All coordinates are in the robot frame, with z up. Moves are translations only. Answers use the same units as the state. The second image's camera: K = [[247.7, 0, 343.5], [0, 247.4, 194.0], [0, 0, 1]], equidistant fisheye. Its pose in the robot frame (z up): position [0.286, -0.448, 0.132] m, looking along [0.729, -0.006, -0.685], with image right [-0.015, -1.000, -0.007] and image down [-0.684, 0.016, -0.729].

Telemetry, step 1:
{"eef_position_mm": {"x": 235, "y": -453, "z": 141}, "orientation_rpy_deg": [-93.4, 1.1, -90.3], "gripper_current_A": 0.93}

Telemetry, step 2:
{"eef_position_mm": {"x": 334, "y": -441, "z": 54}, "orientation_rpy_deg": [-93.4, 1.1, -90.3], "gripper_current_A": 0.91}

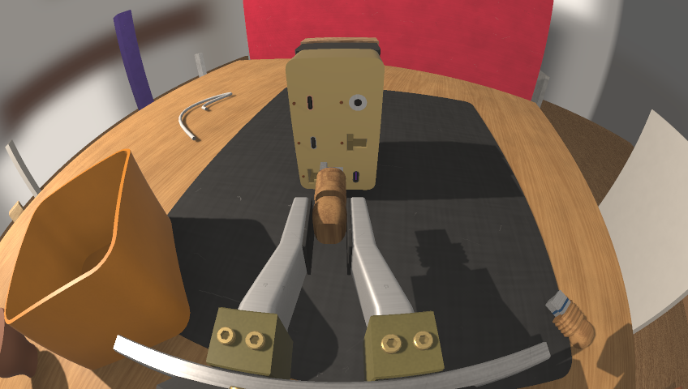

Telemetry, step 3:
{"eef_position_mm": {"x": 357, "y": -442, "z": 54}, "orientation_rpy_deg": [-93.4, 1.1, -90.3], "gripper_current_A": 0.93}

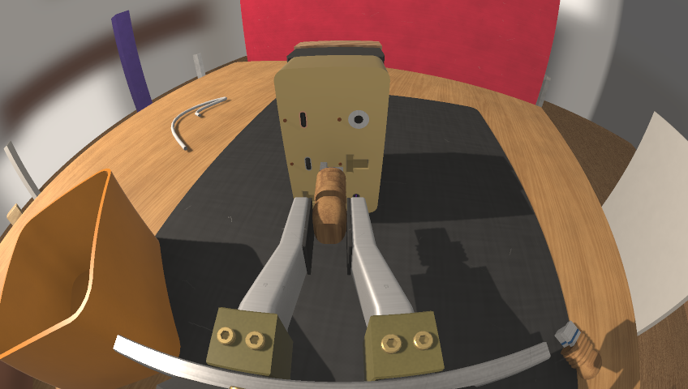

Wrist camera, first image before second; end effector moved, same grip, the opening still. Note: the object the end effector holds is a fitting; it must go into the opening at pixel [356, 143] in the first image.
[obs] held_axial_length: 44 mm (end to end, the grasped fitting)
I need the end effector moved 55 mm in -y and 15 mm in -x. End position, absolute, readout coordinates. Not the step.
{"x": 342, "y": -497, "z": 54}

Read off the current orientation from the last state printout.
[-93.4, 1.1, -90.3]

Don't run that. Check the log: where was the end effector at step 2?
{"x": 334, "y": -441, "z": 54}
